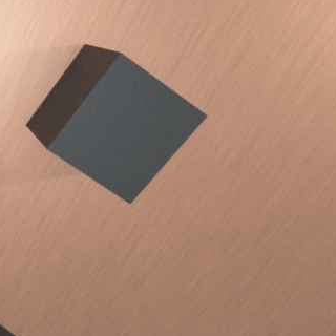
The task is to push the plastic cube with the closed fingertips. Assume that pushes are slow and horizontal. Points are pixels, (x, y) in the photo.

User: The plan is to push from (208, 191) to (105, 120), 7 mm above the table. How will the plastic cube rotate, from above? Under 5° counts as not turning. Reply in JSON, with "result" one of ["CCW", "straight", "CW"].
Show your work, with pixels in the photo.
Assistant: In the photo, it goes mostly left.
The center of mass is at (106, 120). Projected to the push's height, it's at (96, 114).
The push's line passes through the center of mass.
Pushing left, through the center of mass, slides it with almost no turn.
Answer: {"result": "straight"}
